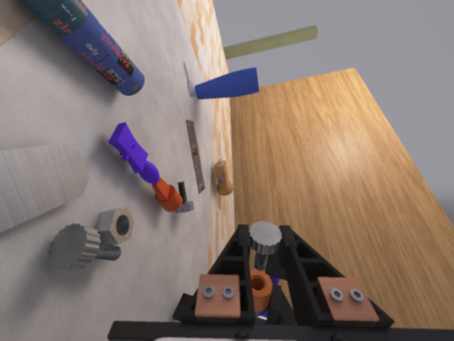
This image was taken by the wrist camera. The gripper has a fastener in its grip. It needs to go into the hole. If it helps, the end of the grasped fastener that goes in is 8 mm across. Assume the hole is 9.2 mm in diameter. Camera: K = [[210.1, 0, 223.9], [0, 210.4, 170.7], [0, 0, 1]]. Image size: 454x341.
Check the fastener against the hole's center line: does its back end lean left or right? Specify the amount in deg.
Right, 1 degree

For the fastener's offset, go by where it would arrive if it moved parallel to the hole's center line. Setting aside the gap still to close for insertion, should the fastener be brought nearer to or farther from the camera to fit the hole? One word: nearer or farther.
nearer

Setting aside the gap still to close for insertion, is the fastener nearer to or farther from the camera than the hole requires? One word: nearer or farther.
farther

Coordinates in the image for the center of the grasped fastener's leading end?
(259, 265)

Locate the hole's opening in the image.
(257, 282)

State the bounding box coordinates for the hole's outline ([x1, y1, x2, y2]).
[250, 276, 264, 289]

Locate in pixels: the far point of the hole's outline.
(258, 276)

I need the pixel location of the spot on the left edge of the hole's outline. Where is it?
(250, 281)

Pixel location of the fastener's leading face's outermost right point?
(265, 267)

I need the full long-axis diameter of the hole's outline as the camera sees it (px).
14 px

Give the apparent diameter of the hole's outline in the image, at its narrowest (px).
12 px

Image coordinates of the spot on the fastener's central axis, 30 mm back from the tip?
(265, 233)

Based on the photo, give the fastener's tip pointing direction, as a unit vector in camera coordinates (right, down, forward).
[-0.03, 0.86, 0.51]

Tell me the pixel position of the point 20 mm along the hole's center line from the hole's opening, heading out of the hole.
(260, 264)

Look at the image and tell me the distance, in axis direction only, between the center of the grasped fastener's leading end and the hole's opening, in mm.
14 mm

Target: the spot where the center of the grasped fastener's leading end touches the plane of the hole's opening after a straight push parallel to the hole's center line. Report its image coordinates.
(257, 279)
